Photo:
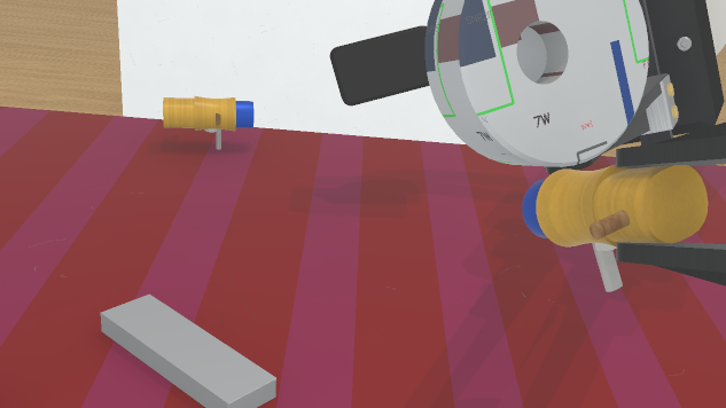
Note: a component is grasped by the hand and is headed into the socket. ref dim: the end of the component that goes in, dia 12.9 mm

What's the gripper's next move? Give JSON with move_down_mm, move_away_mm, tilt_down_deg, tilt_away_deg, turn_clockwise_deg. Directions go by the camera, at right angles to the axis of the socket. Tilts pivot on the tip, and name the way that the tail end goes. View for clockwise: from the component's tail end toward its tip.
{"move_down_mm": -33.5, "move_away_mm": -0.1, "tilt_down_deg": 5, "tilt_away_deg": 0, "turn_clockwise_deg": 0}

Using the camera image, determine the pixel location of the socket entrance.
(543, 52)

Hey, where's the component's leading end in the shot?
(545, 208)

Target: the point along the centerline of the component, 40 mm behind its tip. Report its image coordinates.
(675, 203)

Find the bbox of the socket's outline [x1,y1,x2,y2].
[516, 21, 568, 84]

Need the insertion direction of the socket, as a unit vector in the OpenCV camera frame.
[-0.52, -0.08, 0.85]

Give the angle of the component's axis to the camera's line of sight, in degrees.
35°

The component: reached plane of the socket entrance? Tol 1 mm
yes

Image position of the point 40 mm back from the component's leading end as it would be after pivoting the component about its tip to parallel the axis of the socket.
(675, 225)

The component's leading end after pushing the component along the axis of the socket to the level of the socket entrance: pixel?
(544, 208)
